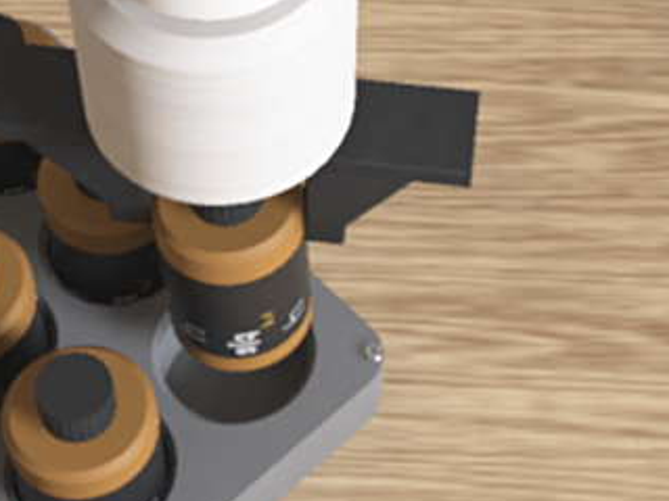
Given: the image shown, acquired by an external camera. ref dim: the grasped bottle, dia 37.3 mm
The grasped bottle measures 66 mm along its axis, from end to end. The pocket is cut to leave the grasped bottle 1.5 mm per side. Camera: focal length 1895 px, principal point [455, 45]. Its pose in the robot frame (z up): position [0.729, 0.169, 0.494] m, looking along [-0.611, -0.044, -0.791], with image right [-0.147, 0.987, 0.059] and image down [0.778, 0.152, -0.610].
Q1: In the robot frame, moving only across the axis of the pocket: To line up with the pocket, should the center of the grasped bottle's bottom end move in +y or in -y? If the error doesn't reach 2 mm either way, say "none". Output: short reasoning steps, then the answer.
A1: Move right ≈ -2.6 mm, along [-0.27, 0.96, 0.00]
Move away from the camera ≈ -3.6 mm, along [-0.96, -0.27, 0.00]
y: -2.6 × 0.96 + -3.6 × -0.27 = -1.5 mm
=> none

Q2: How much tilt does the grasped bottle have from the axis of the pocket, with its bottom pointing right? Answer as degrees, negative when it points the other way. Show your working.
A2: Bottom at [241, 313]
30 mm back along its center line: [233, 250]
If it were straight, that would be at [238, 254]
The difference has a component of 4.1 px left
At about 3.98 px/mm, that's 4.1 / 3.98 = 1.0 mm
Its top leans asin(1.0 / 30) = 2° that way, so its bottom points right
=> 2

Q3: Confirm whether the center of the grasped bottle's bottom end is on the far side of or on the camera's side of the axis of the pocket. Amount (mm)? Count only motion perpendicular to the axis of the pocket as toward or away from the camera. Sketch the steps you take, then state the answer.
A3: Bottom at [241, 313], pocket at [234, 350]
Gap along the axis ≈ 13.3 mm
Pushed straight in, it lands at [243, 337]
Its miss has a component of 11.8 px away from the camera
Scale that way ≈ 3.27 px/mm
Offset = 11.8 / 3.27 = 3.6 mm
=> Far side, 3.6 mm

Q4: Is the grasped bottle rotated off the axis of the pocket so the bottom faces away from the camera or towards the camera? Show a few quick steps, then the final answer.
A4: If it were straight, the grasped bottle would be seen about 30° from end-on
It's seen about 32° from end-on
Its top leans 32 - 30 = 2° away from the camera, so its bottom points towards the camera
=> Towards

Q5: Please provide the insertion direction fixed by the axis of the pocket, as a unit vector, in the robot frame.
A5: [0.00, 0.00, -1.00]

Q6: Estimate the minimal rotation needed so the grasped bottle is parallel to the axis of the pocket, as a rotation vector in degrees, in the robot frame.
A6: [-3, 2, 0]

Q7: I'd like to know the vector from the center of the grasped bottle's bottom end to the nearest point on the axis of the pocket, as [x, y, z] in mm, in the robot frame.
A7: [4.2, -1.6, 0.0]

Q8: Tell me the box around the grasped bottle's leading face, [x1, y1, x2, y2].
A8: [179, 260, 304, 367]

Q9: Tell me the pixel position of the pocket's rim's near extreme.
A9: [238, 417]

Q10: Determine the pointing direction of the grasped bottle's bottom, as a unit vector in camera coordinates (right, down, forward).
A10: [-0.02, 0.64, 0.77]

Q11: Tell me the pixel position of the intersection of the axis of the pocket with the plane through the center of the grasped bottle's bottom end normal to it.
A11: [232, 325]
